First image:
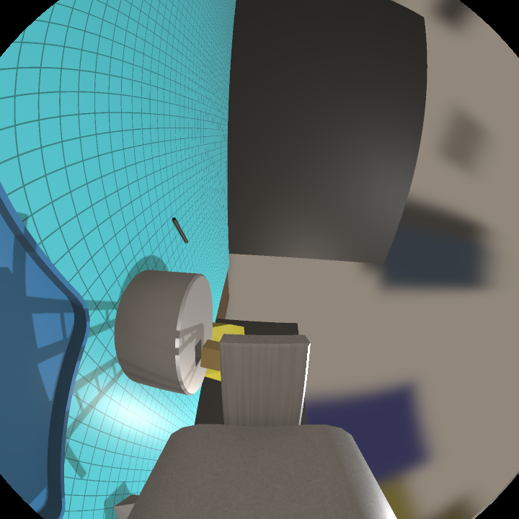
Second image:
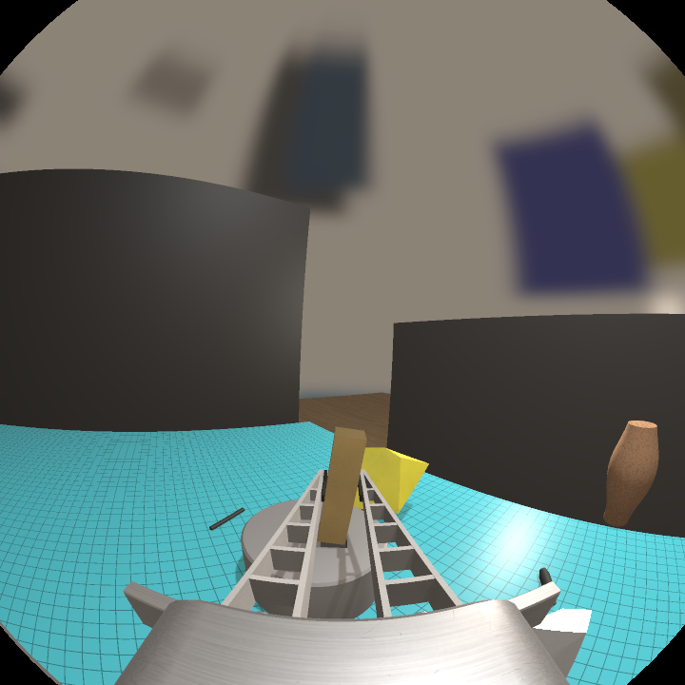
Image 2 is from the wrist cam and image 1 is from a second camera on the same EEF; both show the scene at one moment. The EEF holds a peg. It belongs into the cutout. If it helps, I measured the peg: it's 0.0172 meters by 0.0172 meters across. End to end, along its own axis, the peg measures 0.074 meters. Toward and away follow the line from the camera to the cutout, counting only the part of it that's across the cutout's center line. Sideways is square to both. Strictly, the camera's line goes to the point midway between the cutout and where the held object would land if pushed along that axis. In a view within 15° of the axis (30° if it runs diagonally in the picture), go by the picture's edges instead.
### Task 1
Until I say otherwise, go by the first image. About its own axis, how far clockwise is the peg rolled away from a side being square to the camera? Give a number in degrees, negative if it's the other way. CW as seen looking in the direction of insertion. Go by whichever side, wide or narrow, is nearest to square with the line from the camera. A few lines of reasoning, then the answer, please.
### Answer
Across its tip, its midline runs from (203, 361) to (205, 343)
Square to the camera, that would run from (201, 363) to (206, 342)
So it's rolled about 27° counterclockwise
Answer: -27
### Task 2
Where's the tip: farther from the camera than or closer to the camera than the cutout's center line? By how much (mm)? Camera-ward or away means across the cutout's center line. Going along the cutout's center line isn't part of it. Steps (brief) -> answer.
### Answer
The first image: tip at (204, 352), cutout at (198, 352)
The second image: tip at (331, 535), cutout at (333, 539)
Let g be the gap along the axis, d the offset away from the first image's camera, and s the offset downward in the first image
s ≈ -0.4 mm
In the first image it looks 4.3 mm out along the axis: 0.97 g + 0.25 d = 4.3
In the second image it looks -1.4 mm across the axis (right is positive): 0.43 d + 0.9 s = -1.4
Solving: g = 5.1 mm, d = -2.4 mm
Answer: closer, 2.4 mm
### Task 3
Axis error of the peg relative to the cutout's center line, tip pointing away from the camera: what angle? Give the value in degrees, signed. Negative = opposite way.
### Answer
-3
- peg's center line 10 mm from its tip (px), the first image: (216, 355)
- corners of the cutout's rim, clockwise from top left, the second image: (320, 530), (346, 531), (347, 547), (318, 546)
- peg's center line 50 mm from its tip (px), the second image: (343, 470)
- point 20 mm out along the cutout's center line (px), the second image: (334, 516)
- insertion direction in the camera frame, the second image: [-0.04, 1.00, 0.00]
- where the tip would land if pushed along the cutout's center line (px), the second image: (331, 540)
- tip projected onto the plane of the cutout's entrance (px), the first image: (197, 351)
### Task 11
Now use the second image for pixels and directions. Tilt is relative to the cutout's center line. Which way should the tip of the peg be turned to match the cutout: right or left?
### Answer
Right
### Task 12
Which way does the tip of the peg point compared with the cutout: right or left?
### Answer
Left
